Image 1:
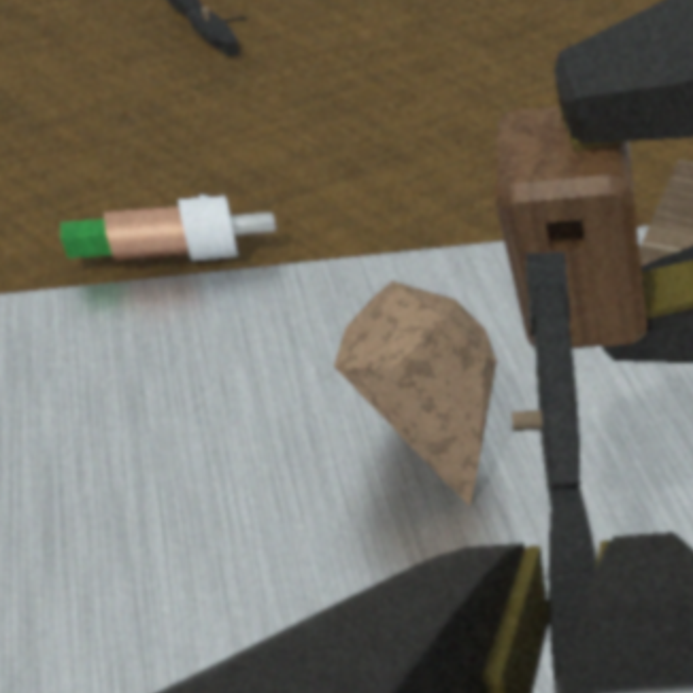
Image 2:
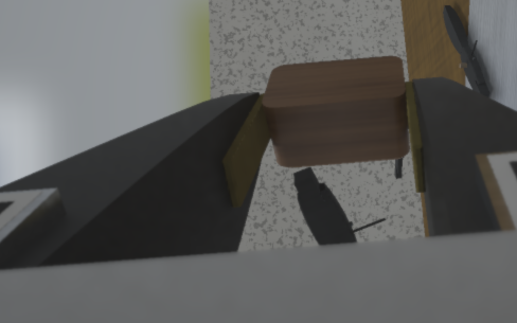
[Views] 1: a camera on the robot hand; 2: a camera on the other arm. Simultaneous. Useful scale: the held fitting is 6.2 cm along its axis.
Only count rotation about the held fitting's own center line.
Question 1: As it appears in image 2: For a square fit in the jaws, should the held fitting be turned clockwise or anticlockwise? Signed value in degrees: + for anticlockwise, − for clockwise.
-10
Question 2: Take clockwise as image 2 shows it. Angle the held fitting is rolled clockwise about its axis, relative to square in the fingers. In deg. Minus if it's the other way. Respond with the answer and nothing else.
-10
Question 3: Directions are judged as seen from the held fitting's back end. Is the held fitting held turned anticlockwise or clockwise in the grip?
clockwise
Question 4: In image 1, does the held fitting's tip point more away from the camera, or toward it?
away
